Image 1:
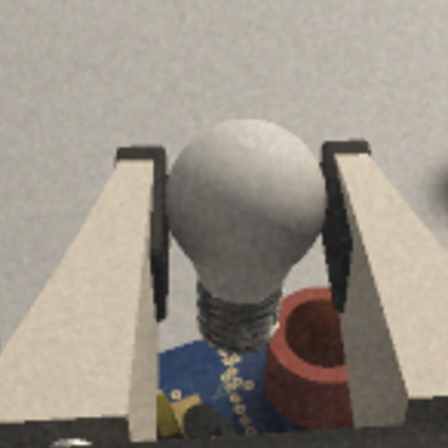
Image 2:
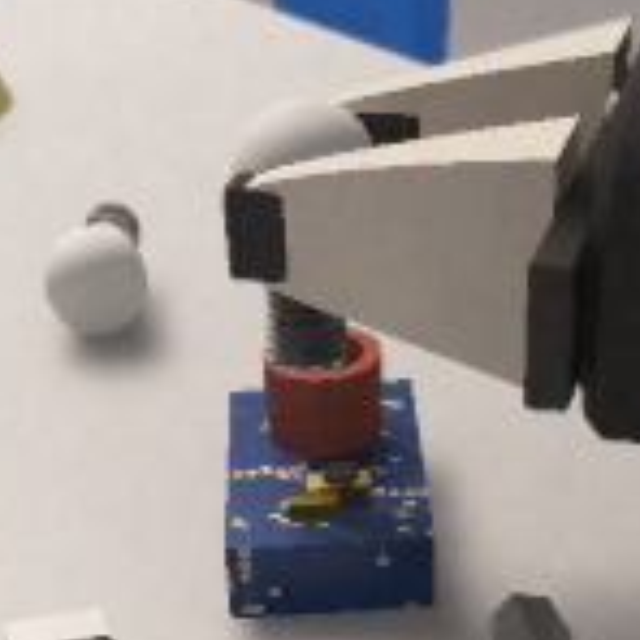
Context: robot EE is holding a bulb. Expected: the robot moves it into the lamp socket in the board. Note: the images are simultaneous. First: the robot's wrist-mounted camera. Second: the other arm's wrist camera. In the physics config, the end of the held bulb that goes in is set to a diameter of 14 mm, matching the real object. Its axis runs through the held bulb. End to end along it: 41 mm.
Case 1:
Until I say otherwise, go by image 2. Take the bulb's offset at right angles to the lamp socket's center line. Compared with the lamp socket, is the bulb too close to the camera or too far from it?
Too close
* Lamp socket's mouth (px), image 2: (321, 352)
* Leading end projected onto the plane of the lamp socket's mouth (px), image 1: (237, 348)
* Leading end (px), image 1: (237, 322)
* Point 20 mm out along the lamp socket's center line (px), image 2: (316, 241)
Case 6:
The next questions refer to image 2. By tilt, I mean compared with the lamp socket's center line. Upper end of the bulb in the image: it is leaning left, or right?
right
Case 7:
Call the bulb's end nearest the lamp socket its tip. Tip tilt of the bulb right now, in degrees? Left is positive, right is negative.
+2°
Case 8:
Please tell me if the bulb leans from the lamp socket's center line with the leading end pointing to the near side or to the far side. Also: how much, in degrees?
1° to the near side
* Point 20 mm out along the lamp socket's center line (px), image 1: (335, 254)
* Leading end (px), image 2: (306, 355)
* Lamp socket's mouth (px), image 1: (326, 331)
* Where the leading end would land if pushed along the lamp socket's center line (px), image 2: (309, 395)
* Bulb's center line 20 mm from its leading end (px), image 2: (305, 237)
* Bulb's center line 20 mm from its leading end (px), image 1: (243, 241)
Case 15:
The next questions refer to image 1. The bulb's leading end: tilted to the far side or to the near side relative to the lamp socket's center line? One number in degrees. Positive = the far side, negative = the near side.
1
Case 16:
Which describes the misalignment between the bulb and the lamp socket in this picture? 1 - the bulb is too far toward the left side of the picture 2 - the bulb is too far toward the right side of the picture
1
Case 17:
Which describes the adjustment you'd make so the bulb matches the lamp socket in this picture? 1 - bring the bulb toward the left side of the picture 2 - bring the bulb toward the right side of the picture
2
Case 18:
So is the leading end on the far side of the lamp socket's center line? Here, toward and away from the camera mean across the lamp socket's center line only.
No
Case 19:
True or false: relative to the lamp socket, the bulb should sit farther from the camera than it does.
True
